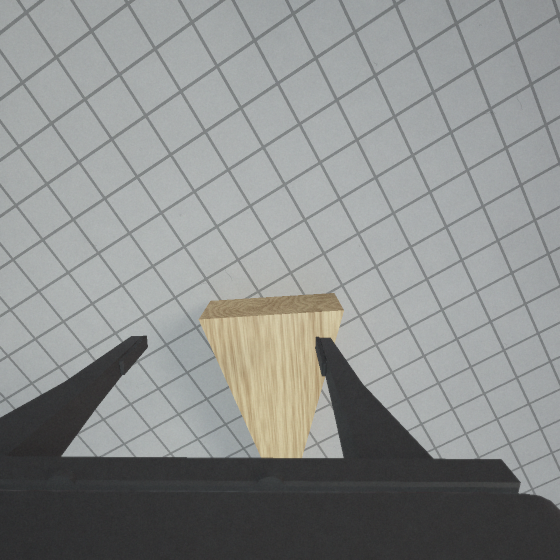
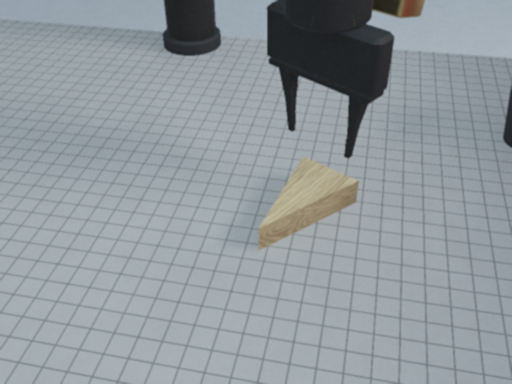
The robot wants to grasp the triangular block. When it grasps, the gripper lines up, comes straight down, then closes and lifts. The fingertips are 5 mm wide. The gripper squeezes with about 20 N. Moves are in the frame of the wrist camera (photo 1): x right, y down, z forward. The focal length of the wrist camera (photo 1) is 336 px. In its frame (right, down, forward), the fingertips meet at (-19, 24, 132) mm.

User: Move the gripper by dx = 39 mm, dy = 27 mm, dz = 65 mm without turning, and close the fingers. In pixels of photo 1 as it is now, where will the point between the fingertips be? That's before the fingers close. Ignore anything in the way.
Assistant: (314, 367)

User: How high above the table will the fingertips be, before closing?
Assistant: -3 mm

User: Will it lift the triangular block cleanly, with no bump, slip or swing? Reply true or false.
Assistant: false

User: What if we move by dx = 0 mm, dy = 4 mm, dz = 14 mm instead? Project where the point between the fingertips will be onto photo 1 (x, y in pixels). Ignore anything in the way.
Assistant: (236, 345)

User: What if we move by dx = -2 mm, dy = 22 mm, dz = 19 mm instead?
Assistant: (232, 383)

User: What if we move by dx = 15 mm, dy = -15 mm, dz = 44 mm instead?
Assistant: (271, 297)

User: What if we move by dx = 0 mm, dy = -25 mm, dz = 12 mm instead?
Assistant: (235, 278)
